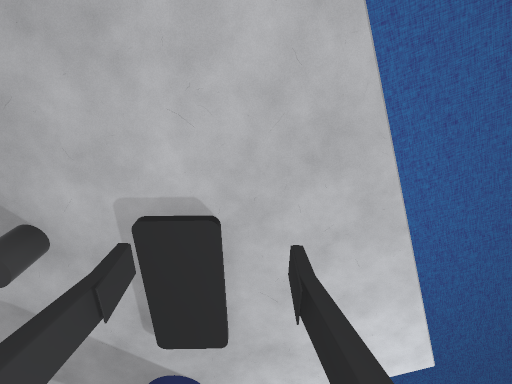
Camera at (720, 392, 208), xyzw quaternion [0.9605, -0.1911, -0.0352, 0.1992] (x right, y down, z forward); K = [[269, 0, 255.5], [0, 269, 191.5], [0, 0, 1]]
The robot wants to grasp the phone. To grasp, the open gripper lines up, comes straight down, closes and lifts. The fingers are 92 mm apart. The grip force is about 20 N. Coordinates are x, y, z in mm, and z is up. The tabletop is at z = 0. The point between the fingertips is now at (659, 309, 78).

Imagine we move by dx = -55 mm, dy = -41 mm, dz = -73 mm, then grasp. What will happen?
It's held firmly, and lifts cleanly.

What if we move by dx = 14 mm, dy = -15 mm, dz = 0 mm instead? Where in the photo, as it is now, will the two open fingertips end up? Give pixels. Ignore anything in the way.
(167, 270) and (319, 272)

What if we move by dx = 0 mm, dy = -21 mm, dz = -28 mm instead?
(166, 256) and (294, 258)
